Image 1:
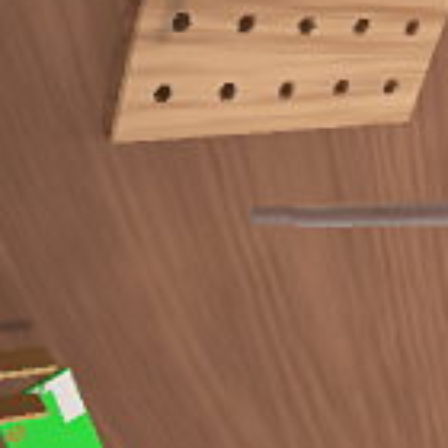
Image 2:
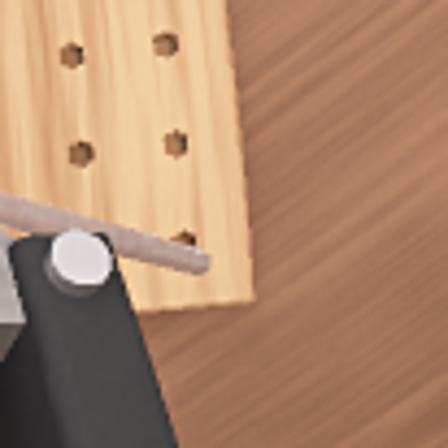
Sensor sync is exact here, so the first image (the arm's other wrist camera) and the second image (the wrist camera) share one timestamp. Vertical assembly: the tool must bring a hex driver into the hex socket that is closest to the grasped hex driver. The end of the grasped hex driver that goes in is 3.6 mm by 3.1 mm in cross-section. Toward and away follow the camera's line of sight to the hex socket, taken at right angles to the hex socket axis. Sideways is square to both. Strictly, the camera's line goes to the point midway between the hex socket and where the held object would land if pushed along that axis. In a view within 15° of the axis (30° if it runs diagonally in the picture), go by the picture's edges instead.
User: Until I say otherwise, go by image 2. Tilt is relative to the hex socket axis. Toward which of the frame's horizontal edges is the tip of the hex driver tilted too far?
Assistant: Toward the bottom edge

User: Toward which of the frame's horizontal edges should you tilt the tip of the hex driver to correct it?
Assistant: Toward the top edge

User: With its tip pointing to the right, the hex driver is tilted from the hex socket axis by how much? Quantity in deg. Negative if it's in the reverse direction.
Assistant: 33

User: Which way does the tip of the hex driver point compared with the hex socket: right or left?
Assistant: Right

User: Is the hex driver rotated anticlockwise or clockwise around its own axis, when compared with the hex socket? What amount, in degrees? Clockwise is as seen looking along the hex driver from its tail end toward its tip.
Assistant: Can't tell exactly from this view: probably between 17° clockwise and 28° anticlockwise. A closer look or another angle would help.

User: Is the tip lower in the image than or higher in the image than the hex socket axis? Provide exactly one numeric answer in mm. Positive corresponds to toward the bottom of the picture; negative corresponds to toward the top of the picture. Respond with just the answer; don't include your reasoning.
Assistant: 2.6
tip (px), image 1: (256, 215)
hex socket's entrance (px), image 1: (163, 95)
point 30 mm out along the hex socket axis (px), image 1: (237, 180)
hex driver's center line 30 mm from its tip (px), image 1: (391, 214)
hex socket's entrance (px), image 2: (184, 245)
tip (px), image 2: (200, 263)
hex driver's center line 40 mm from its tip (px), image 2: (19, 213)
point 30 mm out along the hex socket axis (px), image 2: (195, 244)
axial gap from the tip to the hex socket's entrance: 40.5 mm
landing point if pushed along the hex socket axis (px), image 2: (185, 261)
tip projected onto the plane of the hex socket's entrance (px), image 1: (153, 95)
